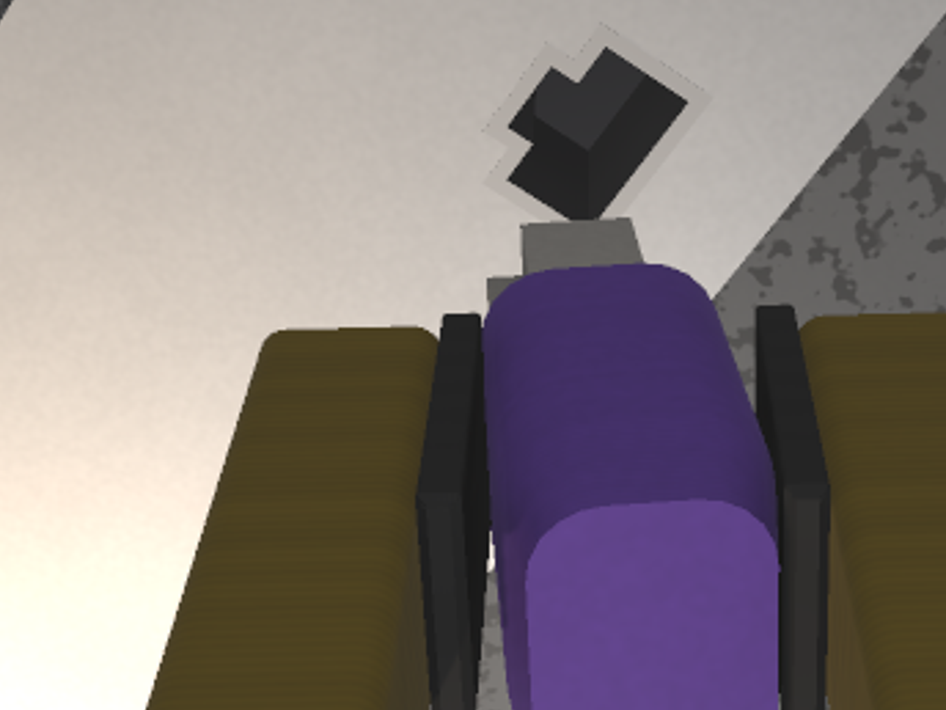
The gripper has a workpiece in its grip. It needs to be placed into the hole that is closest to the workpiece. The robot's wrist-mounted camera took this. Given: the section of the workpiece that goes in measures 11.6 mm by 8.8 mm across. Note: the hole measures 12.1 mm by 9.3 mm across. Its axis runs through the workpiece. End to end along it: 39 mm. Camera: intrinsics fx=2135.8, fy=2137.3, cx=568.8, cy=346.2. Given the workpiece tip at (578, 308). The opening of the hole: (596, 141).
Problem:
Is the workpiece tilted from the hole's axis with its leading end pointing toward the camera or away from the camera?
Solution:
away
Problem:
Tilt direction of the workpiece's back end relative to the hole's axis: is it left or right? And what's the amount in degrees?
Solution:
right, 5°
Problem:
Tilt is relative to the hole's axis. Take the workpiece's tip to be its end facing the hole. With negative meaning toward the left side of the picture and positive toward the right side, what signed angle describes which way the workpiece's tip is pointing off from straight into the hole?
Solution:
-5°
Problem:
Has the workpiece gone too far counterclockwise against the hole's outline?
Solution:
Yes
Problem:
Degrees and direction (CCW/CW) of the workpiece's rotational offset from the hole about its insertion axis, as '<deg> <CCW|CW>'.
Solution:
37 CCW
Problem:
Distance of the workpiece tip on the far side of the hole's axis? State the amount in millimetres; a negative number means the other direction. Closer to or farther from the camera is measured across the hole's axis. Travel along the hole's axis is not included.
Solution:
1.9
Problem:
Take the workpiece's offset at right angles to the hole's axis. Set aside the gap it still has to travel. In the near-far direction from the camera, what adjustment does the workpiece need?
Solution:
Move it nearer the camera.
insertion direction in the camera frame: [0.01, -0.47, 0.88]
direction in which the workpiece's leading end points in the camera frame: [-0.08, -0.41, 0.91]
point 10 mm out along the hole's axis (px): (597, 199)
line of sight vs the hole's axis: 22°
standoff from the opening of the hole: 22.1 mm
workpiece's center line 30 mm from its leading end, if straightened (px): (575, 588)
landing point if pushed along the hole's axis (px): (579, 166)
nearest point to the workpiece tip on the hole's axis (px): (598, 280)
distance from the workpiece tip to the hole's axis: 2.2 mm
